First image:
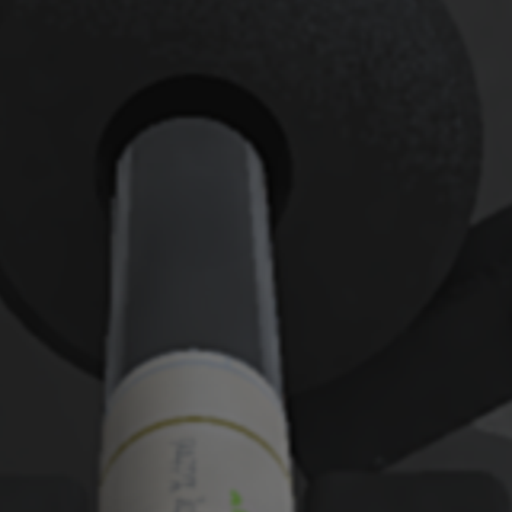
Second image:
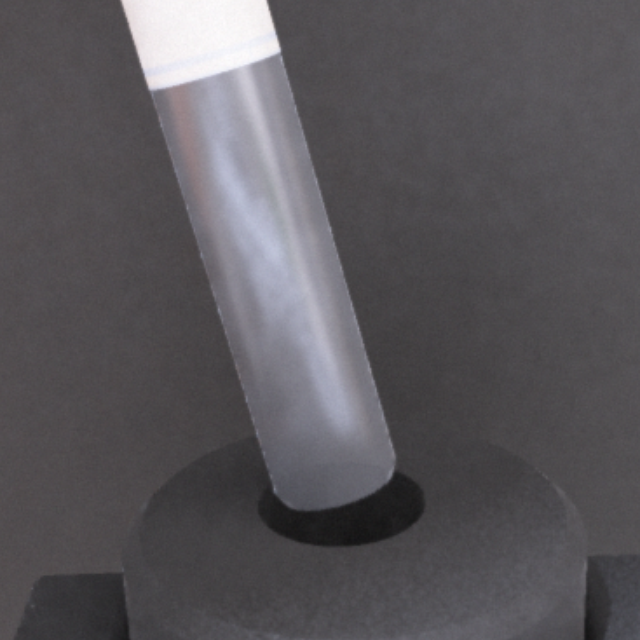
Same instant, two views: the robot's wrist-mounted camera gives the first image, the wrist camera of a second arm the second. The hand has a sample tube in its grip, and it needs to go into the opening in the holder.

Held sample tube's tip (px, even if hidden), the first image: (189, 181)
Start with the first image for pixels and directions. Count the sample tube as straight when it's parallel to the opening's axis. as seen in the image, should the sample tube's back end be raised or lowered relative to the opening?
it should be raised.
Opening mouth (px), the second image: (341, 502)
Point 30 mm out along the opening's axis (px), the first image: (200, 245)
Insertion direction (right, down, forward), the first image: [0.05, -0.12, 0.99]
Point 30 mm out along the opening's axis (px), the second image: (326, 153)
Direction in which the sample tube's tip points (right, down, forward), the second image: [0.27, 0.93, 0.25]
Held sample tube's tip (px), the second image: (338, 485)
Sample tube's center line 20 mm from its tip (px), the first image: (192, 310)
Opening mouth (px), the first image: (193, 172)
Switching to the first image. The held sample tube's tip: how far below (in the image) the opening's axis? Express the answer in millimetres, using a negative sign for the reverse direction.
0
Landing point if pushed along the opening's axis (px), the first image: (189, 178)
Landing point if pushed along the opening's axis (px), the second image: (338, 499)
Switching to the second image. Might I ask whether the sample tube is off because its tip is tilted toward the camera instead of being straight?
Yes
